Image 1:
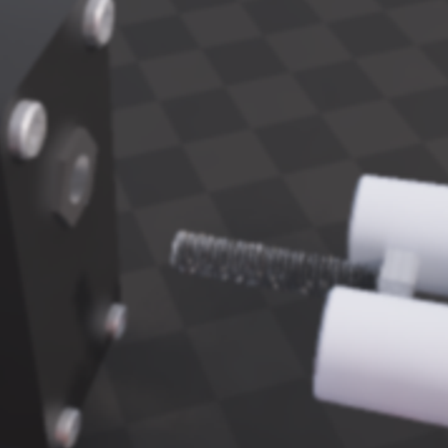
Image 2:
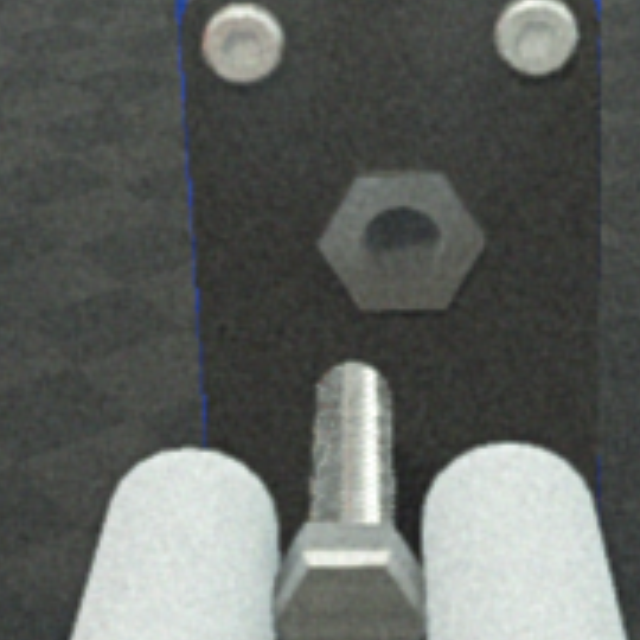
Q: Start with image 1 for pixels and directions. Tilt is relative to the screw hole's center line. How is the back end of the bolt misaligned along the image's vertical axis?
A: Tilted up
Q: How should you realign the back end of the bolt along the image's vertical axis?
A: Tilt it down
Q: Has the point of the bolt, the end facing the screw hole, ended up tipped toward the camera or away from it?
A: Away from it
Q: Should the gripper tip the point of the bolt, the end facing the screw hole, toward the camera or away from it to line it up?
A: Toward the camera
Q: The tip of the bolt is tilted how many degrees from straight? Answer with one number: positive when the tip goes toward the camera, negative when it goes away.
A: -2.7°
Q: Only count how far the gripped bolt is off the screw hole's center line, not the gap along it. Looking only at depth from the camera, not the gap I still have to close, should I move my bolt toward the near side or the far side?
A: Toward the near side.
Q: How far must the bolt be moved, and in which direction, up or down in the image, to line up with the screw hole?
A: 7.0 mm up
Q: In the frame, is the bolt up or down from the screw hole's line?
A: It's down from the line in the frame.
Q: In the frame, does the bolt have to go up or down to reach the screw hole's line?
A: It has to go up in the frame.
